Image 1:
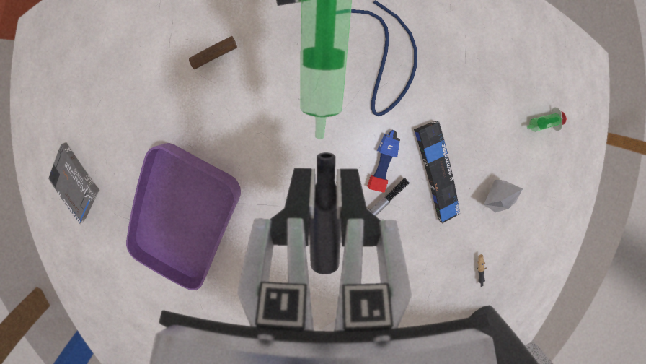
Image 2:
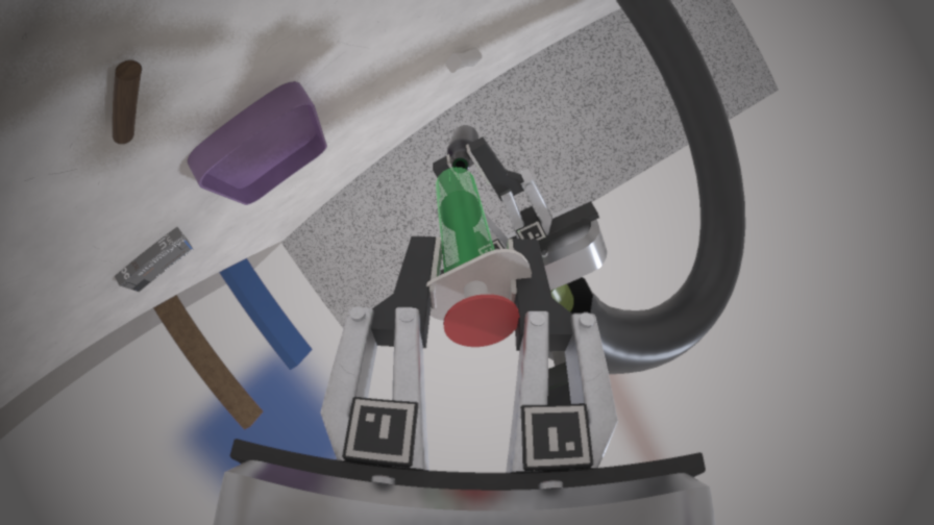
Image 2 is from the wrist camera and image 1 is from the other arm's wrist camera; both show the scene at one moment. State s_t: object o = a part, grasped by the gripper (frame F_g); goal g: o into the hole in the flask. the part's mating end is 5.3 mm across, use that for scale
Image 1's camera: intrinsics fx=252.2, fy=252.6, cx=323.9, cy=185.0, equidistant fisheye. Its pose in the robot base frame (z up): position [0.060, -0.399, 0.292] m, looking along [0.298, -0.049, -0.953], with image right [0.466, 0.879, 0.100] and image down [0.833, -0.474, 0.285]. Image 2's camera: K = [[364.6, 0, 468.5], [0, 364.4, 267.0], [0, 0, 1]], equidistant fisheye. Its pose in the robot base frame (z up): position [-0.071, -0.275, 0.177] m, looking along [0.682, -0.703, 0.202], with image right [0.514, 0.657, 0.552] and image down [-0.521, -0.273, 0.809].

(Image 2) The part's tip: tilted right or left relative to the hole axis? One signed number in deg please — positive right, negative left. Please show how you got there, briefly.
Tip at (452, 170)
50 mm back along its center line: (463, 225)
If it were straight, that would be at (444, 206)
The difference has a component of 22.3 px right
At about 2.52 px/mm, that's 22.3 / 2.52 = 8.8 mm
Its rear end leans asin(8.8 / 50) = 10° that way, so its tip points left
So: -10

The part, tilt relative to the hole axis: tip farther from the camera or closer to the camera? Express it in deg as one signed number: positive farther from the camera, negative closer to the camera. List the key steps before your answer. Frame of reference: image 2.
Tip at (452, 170)
50 mm back along its center line: (463, 225)
If it were straight, that would be at (444, 206)
The difference has a component of 16.0 px farther from the camera
At about 2.31 px/mm, that's 16.0 / 2.31 = 6.9 mm
Its rear end leans asin(6.9 / 50) = 8° that way, so its tip points closer to the camera
So: -8

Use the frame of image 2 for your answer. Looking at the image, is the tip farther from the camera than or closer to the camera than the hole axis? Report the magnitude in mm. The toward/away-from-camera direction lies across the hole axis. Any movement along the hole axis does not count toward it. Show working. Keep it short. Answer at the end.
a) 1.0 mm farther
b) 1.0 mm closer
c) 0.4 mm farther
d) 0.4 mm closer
Image 2: tip at (452, 170), hole at (460, 165)
Image 1: tip at (319, 137), hole at (326, 155)
Let g be the gap along the axis, d the offset away from image 2's camera, and s the offset to the right in image 2
s ≈ -3.3 mm
In image 2 it looks 3.4 mm out along the axis: 0.27 g + 0.96 d + 0.03 s = 3.4
In image 1 it looks 9.2 mm out along the axis: 0.92 g - 0.3 d - 0.26 s = 9.2
Solving: g = 9.4 mm, d = 1.0 mm
So: a
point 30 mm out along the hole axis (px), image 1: (326, 96)
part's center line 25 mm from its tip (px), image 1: (322, 89)
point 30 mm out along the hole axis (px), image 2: (457, 182)
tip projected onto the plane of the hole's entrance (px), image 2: (453, 165)
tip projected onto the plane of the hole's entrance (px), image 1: (319, 154)

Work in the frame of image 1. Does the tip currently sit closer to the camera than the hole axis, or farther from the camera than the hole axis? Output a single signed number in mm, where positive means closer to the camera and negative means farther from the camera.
-1.5
